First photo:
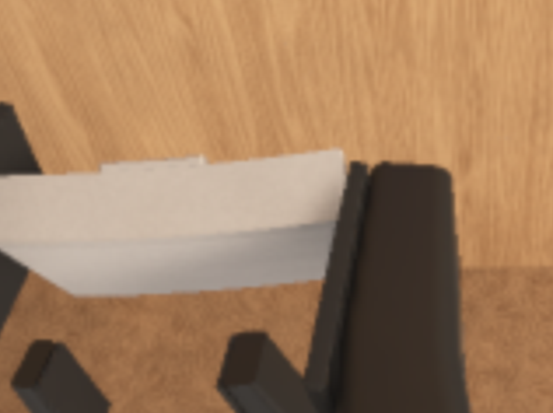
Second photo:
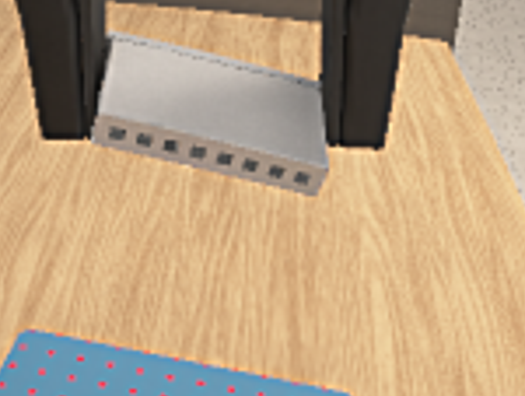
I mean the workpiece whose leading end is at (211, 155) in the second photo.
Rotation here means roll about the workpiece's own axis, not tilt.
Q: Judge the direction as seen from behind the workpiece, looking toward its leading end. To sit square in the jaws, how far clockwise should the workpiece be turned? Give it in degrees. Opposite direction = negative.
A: 15

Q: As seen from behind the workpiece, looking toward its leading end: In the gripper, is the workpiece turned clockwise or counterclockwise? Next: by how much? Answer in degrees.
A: 15 degrees counterclockwise

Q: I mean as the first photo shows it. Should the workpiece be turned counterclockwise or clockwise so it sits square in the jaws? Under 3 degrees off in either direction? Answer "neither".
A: Clockwise
